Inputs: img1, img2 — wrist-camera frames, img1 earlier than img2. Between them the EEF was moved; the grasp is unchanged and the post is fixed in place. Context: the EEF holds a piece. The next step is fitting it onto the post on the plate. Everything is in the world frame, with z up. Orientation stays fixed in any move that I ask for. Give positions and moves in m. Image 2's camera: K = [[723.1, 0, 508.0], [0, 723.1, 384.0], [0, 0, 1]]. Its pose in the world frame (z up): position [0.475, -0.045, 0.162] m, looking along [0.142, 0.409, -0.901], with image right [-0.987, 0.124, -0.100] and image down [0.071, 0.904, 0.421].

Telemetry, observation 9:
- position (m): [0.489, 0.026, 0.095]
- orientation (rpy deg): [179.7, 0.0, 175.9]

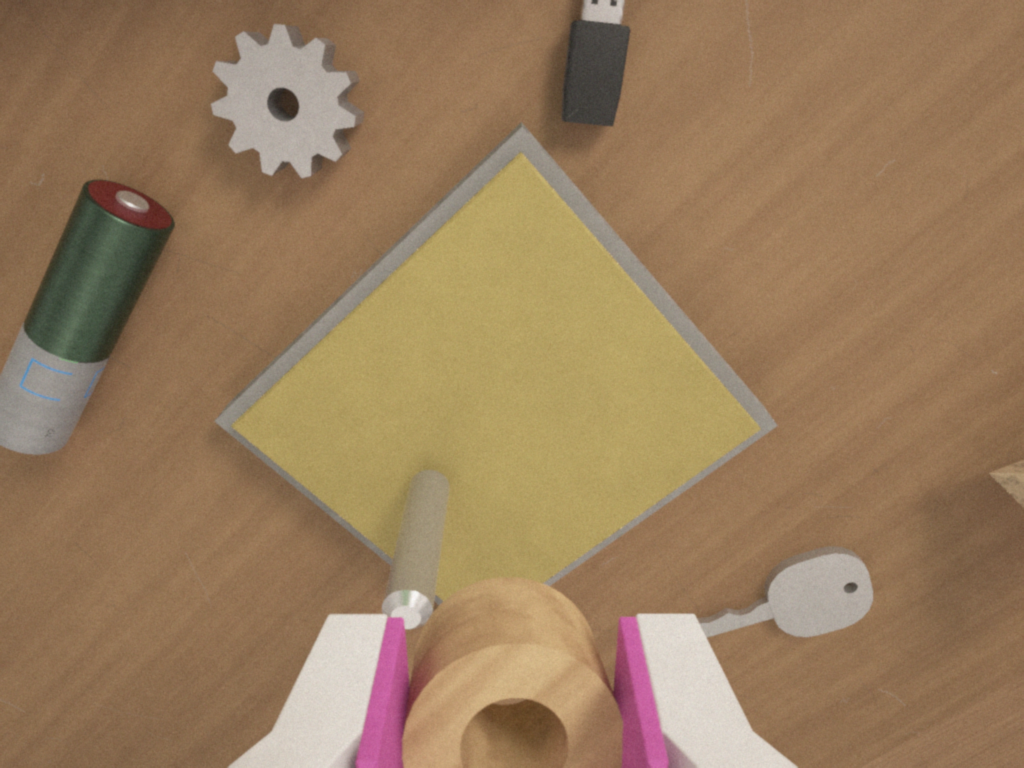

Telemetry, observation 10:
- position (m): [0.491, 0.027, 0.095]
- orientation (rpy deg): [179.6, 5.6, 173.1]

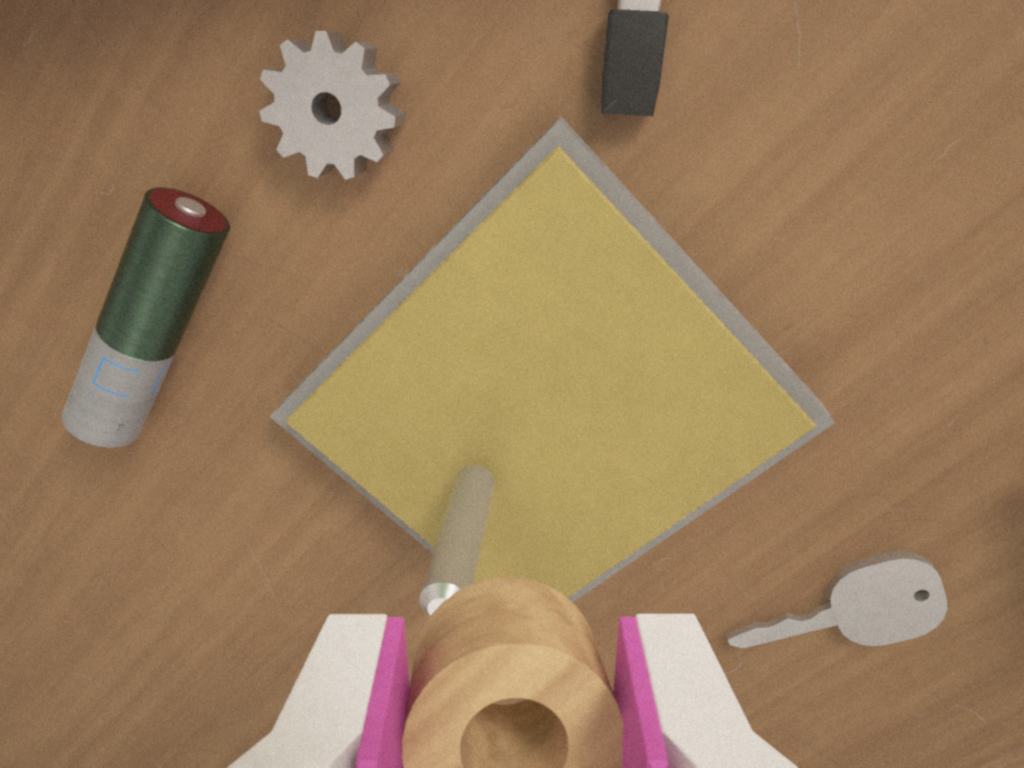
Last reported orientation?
[179.6, 5.6, 173.1]
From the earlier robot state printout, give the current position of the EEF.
[0.491, 0.027, 0.095]
